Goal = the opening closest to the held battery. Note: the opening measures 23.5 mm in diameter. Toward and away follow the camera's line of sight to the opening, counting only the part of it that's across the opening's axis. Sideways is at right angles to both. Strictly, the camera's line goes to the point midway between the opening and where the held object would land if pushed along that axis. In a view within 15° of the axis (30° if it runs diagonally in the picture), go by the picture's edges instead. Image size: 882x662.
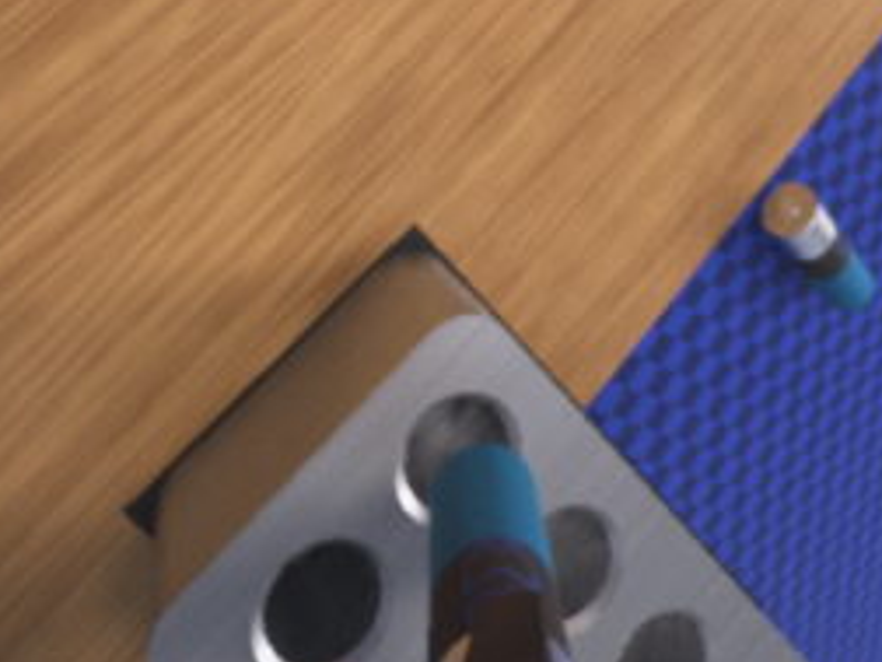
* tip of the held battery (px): (483, 496)
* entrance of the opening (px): (460, 460)
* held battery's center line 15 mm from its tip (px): (487, 543)
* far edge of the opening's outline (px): (487, 504)
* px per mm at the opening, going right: 5.1
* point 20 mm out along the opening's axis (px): (490, 511)
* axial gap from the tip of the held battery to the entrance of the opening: 13 mm
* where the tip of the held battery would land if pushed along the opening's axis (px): (464, 465)
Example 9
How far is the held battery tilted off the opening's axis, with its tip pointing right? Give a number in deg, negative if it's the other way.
+13.1
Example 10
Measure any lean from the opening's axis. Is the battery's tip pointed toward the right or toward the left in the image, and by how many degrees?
Toward the right, 13.1°
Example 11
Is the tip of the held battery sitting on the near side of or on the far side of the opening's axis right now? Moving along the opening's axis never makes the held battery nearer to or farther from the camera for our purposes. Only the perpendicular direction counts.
far side
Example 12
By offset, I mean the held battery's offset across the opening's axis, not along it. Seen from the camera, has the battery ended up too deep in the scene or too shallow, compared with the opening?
Too deep
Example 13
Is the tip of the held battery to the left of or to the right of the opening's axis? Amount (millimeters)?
0 mm
